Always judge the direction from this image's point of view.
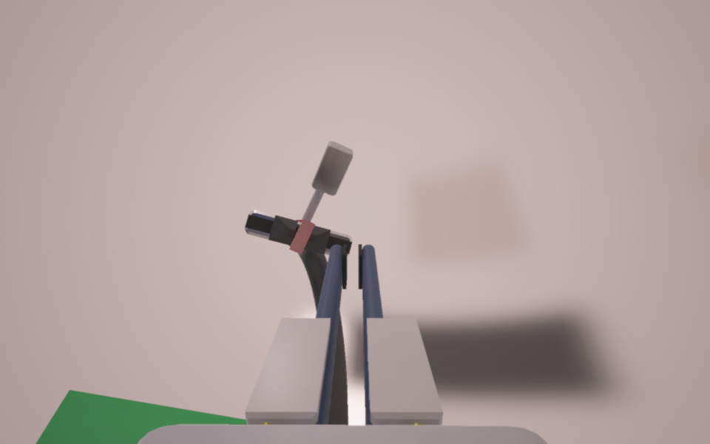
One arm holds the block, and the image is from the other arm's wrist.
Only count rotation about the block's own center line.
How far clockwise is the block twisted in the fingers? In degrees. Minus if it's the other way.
+10
